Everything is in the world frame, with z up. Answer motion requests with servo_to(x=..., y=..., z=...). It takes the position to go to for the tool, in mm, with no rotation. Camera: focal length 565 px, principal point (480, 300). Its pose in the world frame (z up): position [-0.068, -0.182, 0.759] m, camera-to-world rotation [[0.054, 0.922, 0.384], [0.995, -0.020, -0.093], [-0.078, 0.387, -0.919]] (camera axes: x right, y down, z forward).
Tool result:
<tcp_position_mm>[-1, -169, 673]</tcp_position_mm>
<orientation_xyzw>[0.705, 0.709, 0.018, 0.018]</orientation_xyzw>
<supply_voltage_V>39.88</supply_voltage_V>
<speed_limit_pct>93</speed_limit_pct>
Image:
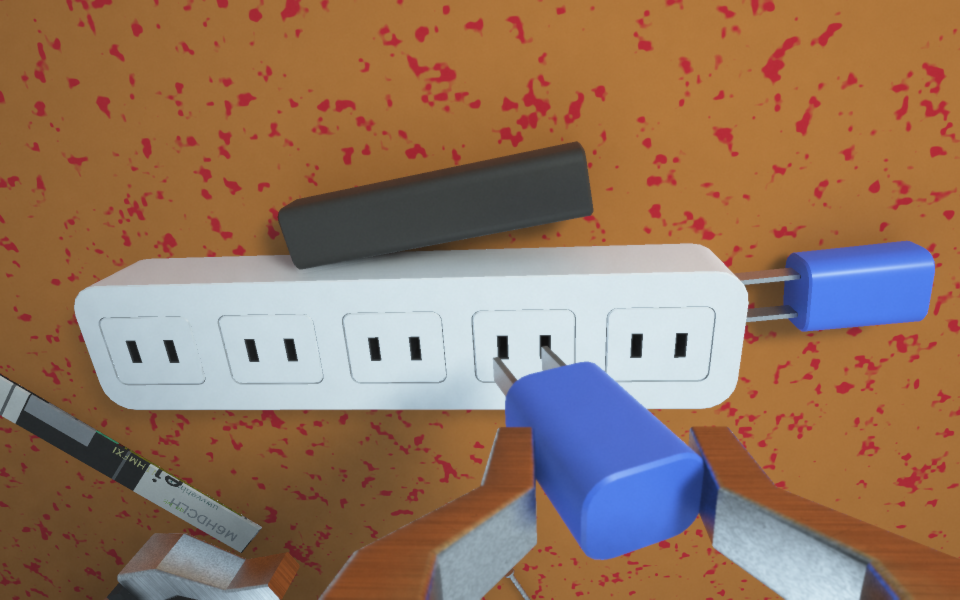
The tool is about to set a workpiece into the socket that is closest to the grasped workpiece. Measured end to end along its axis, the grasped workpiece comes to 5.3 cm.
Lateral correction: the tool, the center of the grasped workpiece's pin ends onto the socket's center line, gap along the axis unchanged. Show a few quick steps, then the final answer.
Now at [-1, -169, 673]
Move by [12, 0, 0]
x: -1 + 12 = 11
y: -169 + 0 = -169
z: 673 + 0 = 673
Answer: servo_to(x=11, y=-169, z=673)
